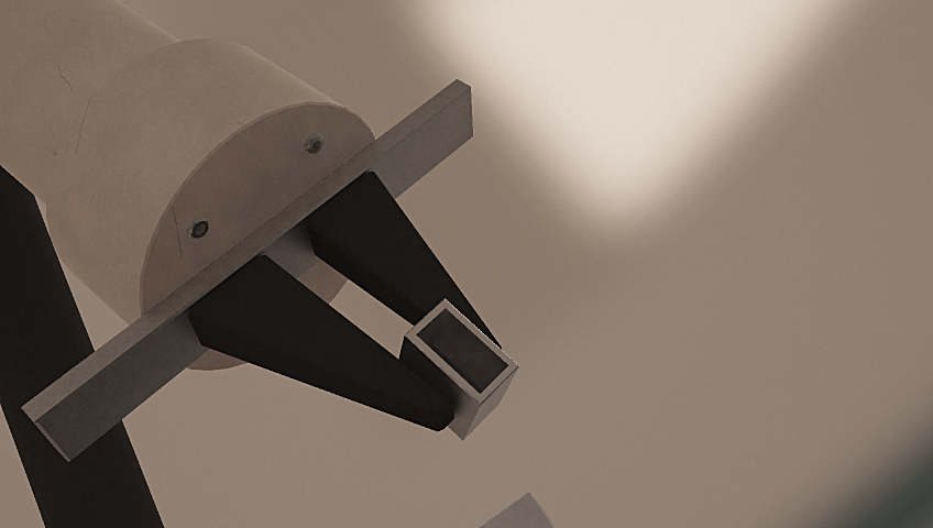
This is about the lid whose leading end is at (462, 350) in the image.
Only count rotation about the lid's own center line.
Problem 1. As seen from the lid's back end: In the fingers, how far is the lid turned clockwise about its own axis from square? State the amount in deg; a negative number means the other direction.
0
